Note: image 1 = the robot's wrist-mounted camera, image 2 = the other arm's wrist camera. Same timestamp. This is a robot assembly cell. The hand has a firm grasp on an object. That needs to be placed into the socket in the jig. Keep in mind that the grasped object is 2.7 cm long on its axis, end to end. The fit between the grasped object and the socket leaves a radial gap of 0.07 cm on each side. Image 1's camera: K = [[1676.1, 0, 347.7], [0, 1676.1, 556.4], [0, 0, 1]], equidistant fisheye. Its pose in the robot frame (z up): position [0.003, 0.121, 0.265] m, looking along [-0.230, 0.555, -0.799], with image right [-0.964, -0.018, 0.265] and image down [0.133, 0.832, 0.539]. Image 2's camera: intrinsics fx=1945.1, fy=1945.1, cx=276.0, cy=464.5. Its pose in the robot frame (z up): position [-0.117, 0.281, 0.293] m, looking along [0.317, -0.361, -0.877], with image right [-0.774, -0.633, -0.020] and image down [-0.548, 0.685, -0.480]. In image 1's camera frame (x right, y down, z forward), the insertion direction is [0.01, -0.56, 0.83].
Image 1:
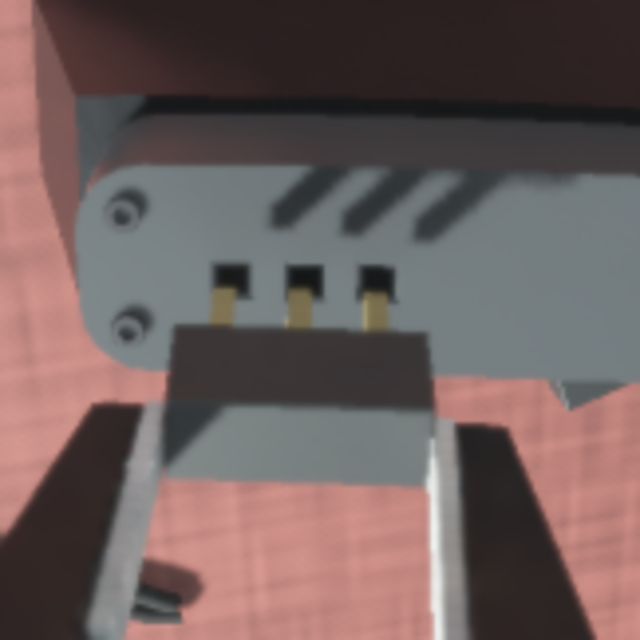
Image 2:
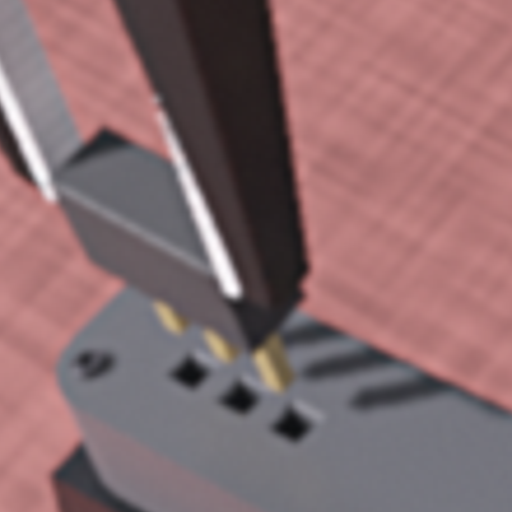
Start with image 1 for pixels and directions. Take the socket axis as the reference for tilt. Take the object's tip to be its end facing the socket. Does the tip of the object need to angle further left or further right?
Further right

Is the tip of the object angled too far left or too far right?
Too far left

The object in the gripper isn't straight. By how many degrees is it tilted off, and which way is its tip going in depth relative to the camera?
4.8°, tip toward the camera

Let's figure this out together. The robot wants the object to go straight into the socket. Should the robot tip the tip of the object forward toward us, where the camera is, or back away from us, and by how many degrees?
Back away from us, 4.8 degrees.

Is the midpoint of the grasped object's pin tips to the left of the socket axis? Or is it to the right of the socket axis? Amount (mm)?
1 mm left

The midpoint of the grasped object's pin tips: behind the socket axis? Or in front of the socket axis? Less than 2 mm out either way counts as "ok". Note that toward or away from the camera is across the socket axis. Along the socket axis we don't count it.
ok
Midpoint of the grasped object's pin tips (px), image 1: (299, 300)
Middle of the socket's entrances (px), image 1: (305, 281)
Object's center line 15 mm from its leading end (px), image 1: (298, 376)
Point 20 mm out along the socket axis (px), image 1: (298, 364)
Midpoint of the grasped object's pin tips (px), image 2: (230, 351)
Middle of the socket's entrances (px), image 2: (243, 395)
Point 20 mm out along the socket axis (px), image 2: (197, 275)
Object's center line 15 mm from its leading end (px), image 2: (190, 269)
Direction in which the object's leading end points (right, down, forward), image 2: [0.26, 0.54, 0.80]
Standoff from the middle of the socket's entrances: 7 mm
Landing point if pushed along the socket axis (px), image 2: (244, 389)
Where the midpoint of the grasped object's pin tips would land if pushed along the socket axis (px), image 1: (301, 275)
